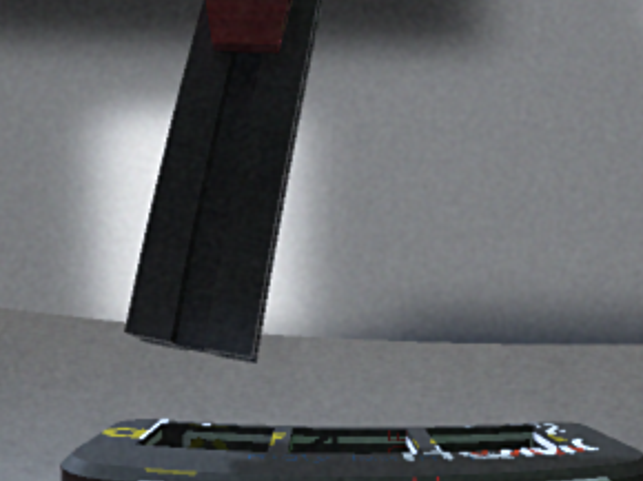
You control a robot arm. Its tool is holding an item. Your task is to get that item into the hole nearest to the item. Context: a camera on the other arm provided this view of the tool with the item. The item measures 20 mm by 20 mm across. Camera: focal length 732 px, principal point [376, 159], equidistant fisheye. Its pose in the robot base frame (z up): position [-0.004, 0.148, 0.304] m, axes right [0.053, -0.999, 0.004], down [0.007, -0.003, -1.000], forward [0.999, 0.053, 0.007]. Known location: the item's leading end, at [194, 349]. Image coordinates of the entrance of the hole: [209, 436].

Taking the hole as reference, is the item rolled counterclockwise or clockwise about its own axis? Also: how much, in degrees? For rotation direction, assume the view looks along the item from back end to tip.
Counterclockwise, 2 degrees
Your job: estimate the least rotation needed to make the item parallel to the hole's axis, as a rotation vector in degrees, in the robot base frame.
[-6, -10, 1]
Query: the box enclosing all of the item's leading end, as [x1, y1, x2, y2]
[124, 332, 256, 363]
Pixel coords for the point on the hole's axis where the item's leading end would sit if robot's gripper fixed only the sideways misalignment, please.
[210, 350]
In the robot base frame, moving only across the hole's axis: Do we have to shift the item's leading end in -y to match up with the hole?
Yes
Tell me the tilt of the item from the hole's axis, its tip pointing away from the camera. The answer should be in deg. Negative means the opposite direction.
-8
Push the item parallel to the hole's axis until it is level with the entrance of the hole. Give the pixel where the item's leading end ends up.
[194, 435]
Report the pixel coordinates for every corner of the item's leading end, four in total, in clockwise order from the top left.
[124, 332], [251, 356], [256, 363], [148, 343]
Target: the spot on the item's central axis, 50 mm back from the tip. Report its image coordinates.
[250, 76]
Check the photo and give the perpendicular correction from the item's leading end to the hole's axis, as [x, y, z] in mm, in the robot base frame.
[0.5, -2.5, -0.1]
